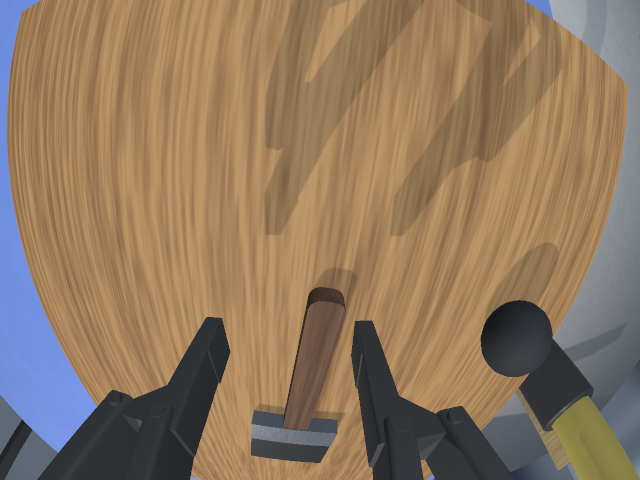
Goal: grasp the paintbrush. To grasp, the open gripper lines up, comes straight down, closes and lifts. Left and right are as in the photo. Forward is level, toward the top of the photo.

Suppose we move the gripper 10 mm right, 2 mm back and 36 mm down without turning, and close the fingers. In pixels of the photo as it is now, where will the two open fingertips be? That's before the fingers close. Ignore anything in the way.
[266, 290] and [365, 290]

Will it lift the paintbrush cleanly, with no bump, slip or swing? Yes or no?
Yes

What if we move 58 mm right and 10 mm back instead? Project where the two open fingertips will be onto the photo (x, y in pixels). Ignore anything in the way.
[375, 354] and [477, 343]

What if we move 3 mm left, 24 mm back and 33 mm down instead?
[245, 327] and [336, 329]

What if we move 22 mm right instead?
[283, 338] and [409, 335]
